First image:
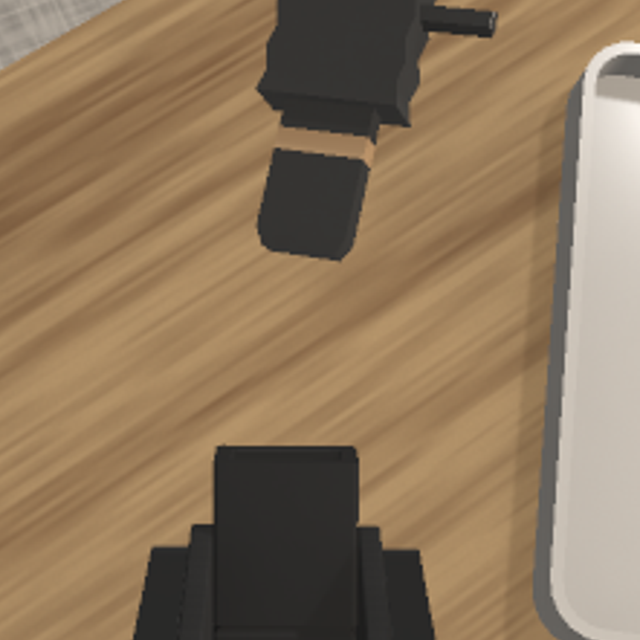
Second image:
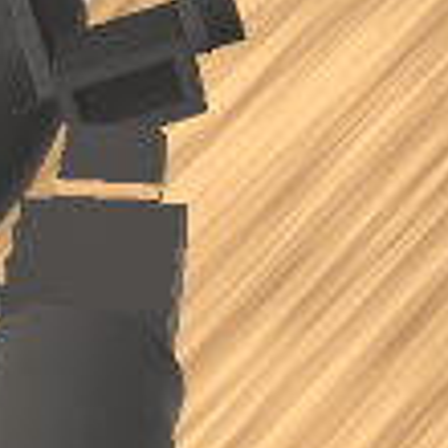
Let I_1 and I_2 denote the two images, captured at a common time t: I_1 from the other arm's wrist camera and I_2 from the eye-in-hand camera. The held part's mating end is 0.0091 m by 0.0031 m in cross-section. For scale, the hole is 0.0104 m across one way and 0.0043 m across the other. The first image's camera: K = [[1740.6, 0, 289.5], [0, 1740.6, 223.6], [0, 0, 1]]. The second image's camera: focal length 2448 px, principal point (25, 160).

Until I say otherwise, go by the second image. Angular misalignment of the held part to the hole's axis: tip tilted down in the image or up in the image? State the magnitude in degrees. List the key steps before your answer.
Tip at (118, 137)
30 mm back along its center line: (84, 340)
If it were straight, that would be at (123, 221)
The difference has a component of 126.3 px down in the image
At about 12.11 px/mm, that's 126.3 / 12.11 = 10.4 mm
Its back end leans asin(10.4 / 30) = 20° that way, so its tip points up in the image
=> 20° up

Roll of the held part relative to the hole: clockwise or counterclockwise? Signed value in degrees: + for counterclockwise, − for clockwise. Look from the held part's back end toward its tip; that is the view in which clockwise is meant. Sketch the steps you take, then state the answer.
Across its tip, its midline runs from (77, 135) to (159, 138)
Matched to the hole, that would run from (80, 145) to (157, 127)
So it's rolled about 18° clockwise
=> -18

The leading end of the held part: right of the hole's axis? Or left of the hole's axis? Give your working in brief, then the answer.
Tip at (118, 137), hole at (130, 96)
Gap along the axis ≈ 19.7 mm
Pushed straight in, it lands at (116, 92)
Its miss has a component of 14.1 px left
Scale that way ≈ 10.18 px/mm
Offset = 14.1 / 10.18 = 1.4 mm
=> Left

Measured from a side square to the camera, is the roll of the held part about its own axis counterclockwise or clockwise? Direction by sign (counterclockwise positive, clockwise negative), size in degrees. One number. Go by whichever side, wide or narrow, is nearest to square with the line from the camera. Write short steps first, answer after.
Across its tip, its midline runs from (77, 135) to (159, 138)
Square to the camera, that would run from (78, 130) to (158, 143)
So it's rolled about 8° counterclockwise
=> +8

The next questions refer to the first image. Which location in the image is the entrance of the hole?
(286, 454)

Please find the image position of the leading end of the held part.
(301, 252)

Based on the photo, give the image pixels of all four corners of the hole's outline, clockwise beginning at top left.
(233, 449), (339, 450), (340, 459), (232, 458)

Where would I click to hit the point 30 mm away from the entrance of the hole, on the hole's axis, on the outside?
(289, 145)

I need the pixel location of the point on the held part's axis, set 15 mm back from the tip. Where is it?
(333, 106)

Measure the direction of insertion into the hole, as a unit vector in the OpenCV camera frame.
[-0.01, 1.00, 0.08]

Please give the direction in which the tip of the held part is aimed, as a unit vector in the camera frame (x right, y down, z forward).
[-0.21, 0.95, -0.22]

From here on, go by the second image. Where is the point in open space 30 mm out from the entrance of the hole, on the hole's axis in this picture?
(135, 167)

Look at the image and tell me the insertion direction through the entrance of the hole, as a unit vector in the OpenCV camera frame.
[0.02, -0.23, 0.97]

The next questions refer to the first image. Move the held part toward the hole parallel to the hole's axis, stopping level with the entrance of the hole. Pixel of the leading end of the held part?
(298, 456)

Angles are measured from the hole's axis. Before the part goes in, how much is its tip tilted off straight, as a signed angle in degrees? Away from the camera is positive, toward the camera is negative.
-18°

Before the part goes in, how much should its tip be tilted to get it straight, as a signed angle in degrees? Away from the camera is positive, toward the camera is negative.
+18°
